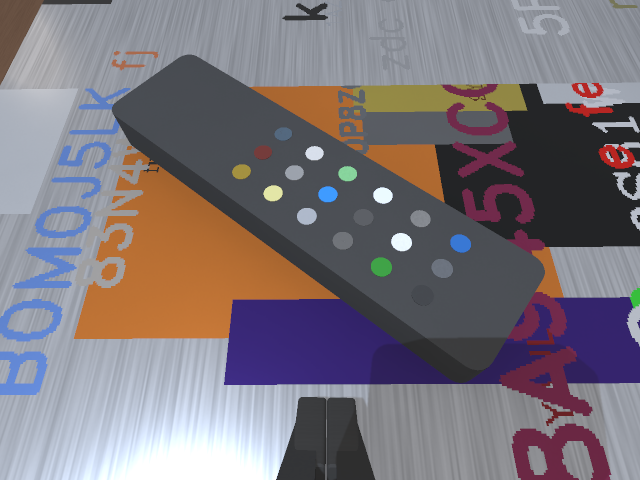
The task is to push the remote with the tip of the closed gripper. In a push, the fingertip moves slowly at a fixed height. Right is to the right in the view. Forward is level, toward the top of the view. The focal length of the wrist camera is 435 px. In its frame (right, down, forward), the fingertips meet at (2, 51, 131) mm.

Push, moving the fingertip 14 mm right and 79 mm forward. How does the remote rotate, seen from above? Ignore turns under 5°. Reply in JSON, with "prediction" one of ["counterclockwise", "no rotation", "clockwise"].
{"prediction": "counterclockwise"}

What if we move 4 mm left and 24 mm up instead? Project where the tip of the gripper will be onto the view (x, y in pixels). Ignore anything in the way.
(309, 397)

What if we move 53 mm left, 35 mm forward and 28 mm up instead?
(140, 265)

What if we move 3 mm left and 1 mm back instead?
(317, 414)

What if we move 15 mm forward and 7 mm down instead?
(326, 365)
